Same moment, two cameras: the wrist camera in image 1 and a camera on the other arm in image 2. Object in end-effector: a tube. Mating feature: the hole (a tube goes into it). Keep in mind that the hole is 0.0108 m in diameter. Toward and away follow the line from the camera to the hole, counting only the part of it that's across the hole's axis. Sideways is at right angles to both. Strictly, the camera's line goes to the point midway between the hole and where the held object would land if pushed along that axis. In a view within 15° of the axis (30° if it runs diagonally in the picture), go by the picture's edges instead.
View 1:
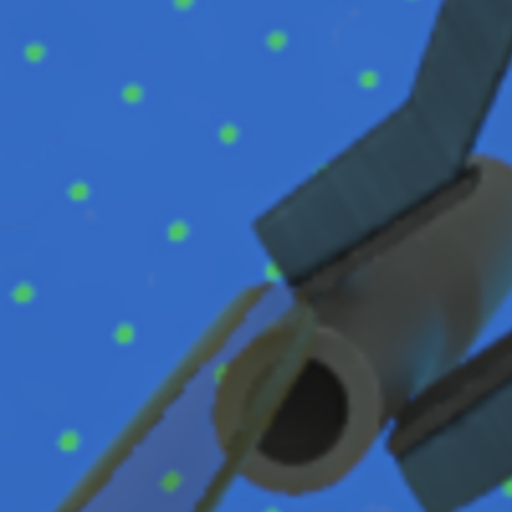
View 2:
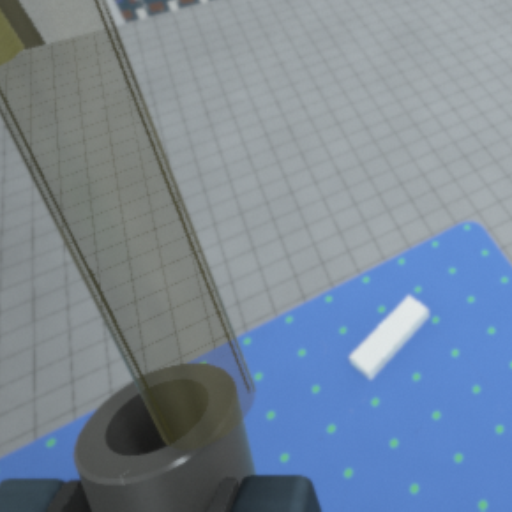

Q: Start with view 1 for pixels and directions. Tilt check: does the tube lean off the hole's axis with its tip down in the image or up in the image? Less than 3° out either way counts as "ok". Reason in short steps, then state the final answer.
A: Tip at (266, 332)
30 mm back along its center line: (193, 434)
If it were straight, that would be at (154, 428)
The difference has a component of 7.2 px down in the image
At about 12.57 px/mm, that's 7.2 / 12.57 = 0.6 mm
Its back end leans asin(0.6 / 30) = 1° that way, so its tip points up in the image
=> ok
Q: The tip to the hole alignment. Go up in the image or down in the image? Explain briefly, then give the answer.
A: Tip at (266, 332), hole at (295, 410)
Gap along the axis ≈ 4.5 mm
Pushed straight in, it lands at (279, 321)
Its miss has a component of 89.9 px up in the image
Scale that way ≈ 10.14 px/mm
Offset = 89.9 / 10.14 = 8.9 mm
=> down
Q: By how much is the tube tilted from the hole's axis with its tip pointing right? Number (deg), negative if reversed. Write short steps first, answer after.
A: Tip at (266, 332)
30 mm back along its center line: (193, 434)
If it were straight, that would be at (154, 428)
The difference has a component of 38.9 px right
At about 12.27 px/mm, that's 38.9 / 12.27 = 3.2 mm
Its back end leans asin(3.2 / 30) = 6° that way, so its tip points left
=> -6
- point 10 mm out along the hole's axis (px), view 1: (265, 442)
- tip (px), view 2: (209, 408)
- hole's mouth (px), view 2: (159, 414)
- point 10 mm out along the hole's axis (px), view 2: (139, 348)
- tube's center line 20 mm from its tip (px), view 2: (148, 269)
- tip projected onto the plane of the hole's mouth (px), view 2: (216, 437)
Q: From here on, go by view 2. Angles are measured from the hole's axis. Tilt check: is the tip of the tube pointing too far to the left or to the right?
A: right
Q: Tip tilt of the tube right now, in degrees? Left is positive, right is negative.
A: -6°
